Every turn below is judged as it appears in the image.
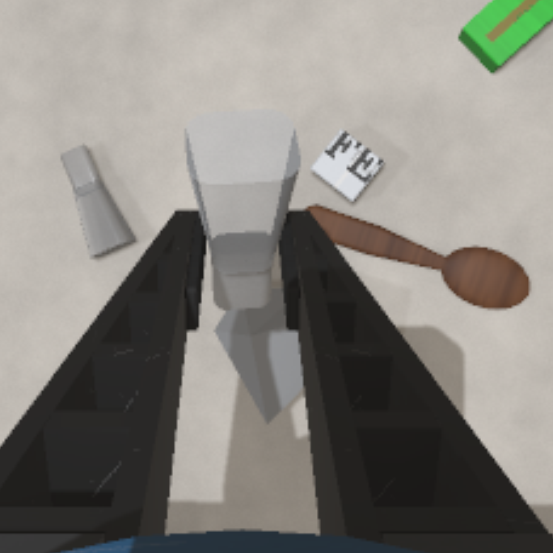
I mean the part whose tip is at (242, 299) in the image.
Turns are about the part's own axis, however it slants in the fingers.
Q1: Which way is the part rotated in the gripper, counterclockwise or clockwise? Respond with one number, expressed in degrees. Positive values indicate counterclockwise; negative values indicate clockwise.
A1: 5.2
